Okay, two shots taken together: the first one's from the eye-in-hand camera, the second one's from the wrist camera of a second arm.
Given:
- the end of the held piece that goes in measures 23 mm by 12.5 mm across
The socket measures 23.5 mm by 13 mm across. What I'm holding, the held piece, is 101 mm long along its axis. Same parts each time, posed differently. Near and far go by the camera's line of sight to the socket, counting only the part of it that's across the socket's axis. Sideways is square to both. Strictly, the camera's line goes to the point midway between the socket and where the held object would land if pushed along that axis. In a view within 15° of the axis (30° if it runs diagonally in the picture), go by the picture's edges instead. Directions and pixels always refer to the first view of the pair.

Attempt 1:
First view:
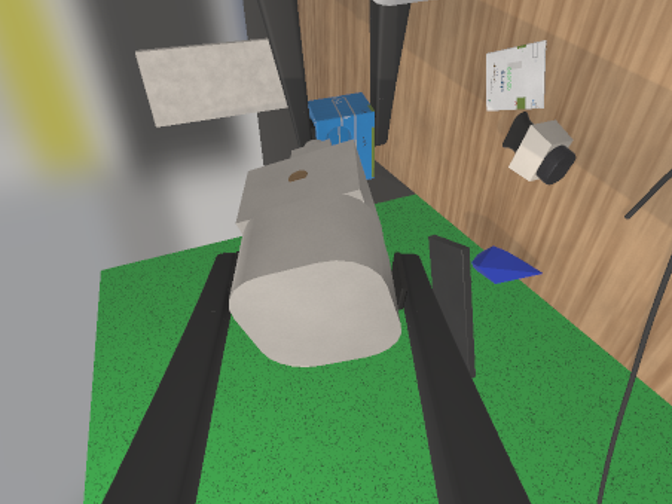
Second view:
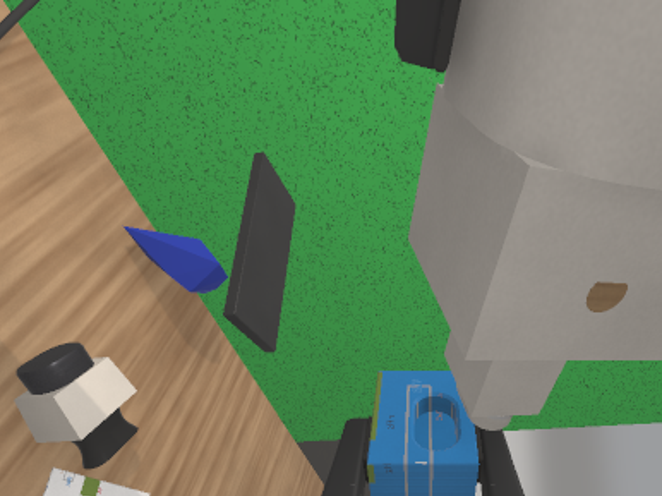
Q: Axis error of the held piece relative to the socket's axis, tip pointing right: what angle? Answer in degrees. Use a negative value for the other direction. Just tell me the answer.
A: 11
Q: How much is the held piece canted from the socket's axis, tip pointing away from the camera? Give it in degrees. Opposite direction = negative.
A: 4
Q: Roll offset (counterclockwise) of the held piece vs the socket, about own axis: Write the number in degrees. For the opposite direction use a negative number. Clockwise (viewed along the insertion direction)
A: 14
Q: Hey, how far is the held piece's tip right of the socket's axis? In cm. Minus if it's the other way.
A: -1.23
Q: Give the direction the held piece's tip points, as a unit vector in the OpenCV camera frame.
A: [-0.01, -0.68, 0.73]
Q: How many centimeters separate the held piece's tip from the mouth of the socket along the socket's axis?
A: 0.78 cm

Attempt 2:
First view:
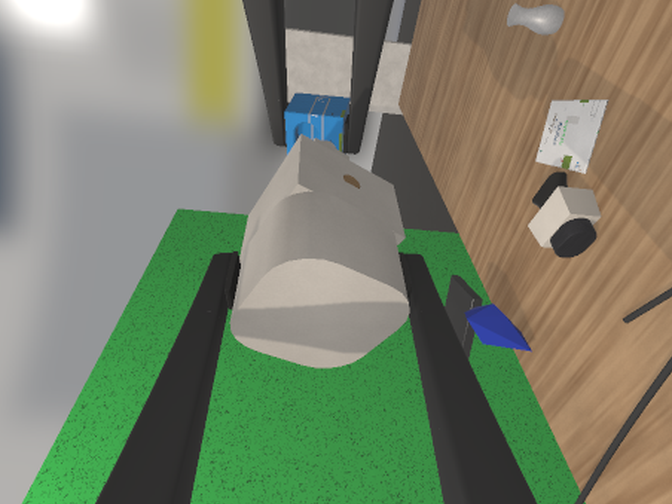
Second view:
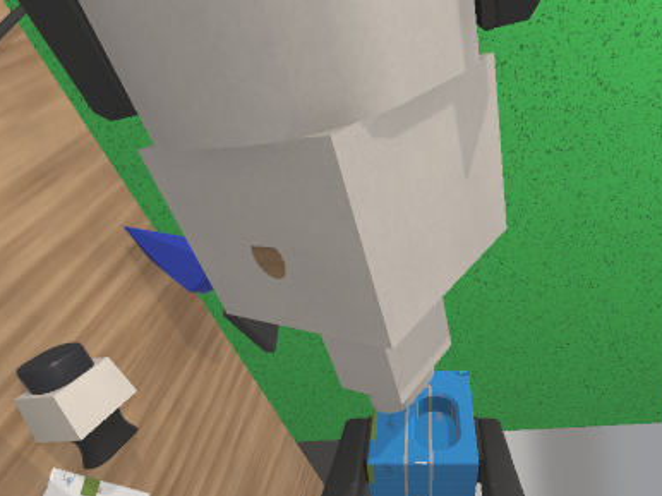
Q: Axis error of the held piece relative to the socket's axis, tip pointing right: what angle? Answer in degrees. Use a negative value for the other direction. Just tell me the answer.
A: -10
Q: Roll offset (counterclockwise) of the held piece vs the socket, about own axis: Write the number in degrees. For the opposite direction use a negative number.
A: -31
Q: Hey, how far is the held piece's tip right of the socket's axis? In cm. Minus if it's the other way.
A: 0.85
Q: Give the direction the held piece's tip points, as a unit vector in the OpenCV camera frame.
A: [-0.01, -0.68, 0.73]
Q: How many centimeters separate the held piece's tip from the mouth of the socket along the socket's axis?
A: 1.32 cm

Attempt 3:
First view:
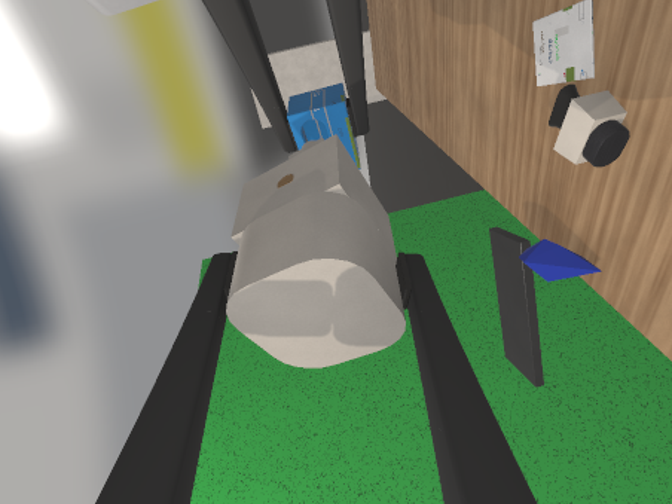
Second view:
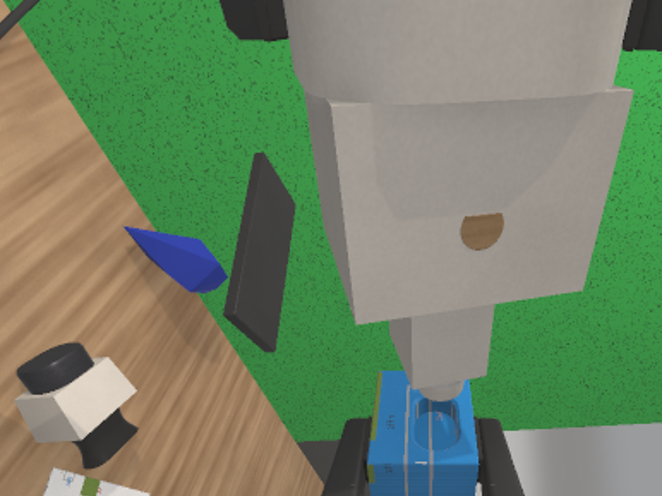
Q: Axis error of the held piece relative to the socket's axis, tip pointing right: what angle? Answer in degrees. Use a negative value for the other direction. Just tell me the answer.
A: 0
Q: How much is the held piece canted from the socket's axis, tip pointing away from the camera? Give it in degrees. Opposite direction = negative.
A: 0
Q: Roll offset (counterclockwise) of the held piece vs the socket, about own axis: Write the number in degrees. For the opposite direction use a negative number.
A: 16
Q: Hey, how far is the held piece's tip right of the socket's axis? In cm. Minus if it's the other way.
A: 0.10
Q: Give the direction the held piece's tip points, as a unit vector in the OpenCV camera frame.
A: [-0.01, -0.68, 0.73]
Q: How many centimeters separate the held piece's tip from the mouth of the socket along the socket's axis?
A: 1.55 cm

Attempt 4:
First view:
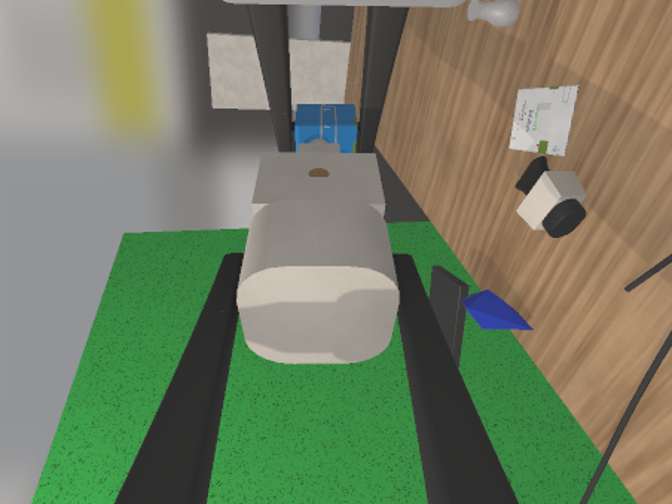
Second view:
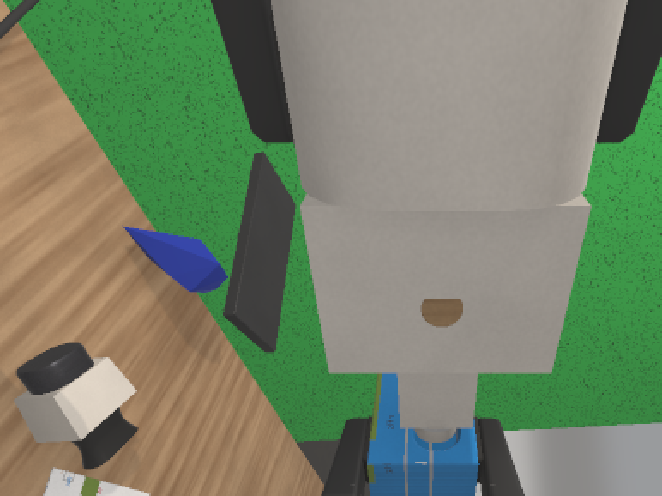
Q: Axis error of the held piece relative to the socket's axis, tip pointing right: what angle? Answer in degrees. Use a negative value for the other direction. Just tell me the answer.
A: 0
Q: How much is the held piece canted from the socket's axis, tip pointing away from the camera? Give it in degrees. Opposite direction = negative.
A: 0
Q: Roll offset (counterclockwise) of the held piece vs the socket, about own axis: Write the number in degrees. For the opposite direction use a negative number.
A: 0
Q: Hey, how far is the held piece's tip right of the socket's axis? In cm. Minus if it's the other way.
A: 0.02
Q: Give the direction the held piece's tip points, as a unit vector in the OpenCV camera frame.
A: [-0.01, -0.68, 0.73]
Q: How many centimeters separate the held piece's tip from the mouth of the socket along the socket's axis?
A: 0.14 cm
